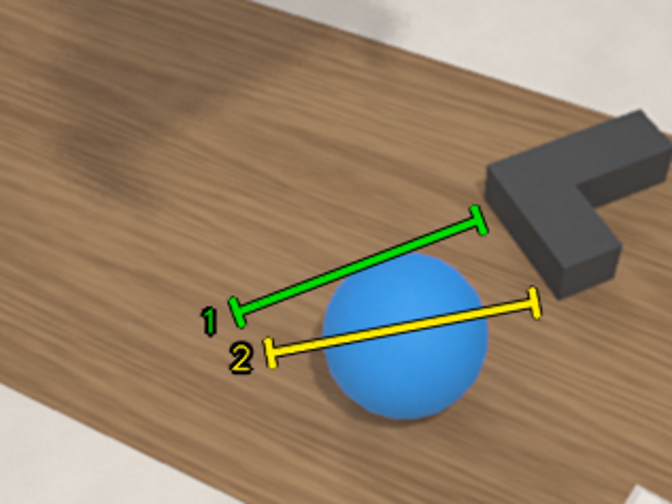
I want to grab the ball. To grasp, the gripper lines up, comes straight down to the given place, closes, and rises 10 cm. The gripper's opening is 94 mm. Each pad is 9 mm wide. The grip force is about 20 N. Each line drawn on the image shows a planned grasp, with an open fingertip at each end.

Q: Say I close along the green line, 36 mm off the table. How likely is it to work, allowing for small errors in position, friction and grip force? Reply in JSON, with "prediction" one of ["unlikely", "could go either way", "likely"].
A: {"prediction": "unlikely"}
